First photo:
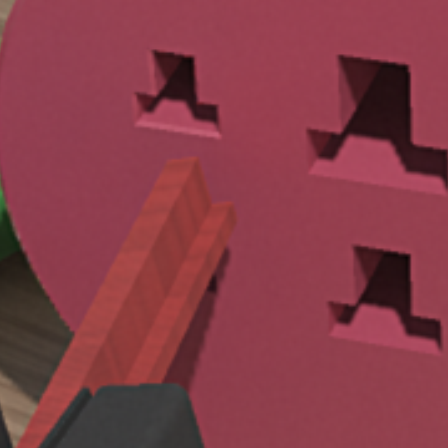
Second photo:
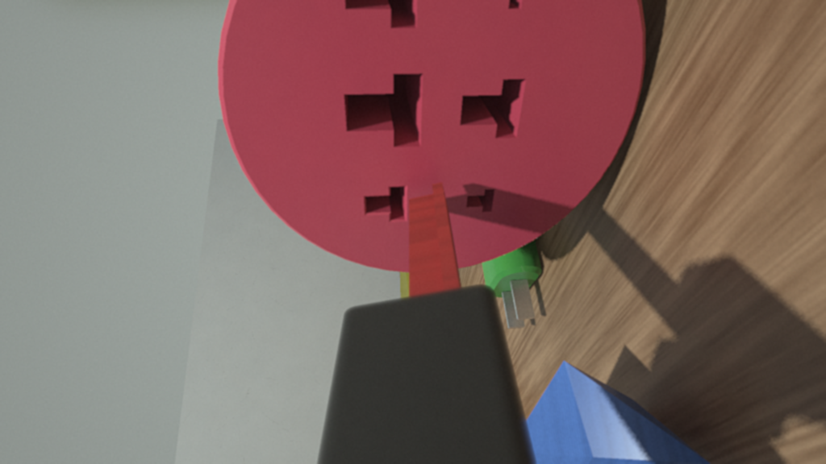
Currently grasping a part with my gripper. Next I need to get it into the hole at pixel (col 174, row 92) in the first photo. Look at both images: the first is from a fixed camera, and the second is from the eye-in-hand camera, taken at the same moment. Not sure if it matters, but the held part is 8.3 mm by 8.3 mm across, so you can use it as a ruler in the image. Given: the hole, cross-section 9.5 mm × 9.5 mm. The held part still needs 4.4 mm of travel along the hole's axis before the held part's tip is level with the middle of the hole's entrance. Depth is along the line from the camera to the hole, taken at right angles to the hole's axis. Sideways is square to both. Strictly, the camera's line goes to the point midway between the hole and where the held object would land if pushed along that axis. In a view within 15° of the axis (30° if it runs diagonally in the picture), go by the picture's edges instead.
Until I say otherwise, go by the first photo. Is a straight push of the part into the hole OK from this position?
No. Tilt the part's tail end 3° to the left and 8° further from the camera, pivoting on its tip. Turn it 14° clockwise, as seen from its tail end. Move the part 0.0077 m to the left and 0.0066 m nearer to the camera. Then slide it straight in.
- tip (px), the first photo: [192, 191]
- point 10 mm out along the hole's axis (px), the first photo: [140, 141]
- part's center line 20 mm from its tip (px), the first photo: [146, 283]
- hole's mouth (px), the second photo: [385, 205]
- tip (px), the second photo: [428, 202]
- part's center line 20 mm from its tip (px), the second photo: [431, 246]
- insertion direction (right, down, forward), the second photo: [-0.10, -0.59, 0.80]
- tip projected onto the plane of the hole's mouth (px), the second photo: [425, 192]
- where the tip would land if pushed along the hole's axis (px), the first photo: [207, 169]
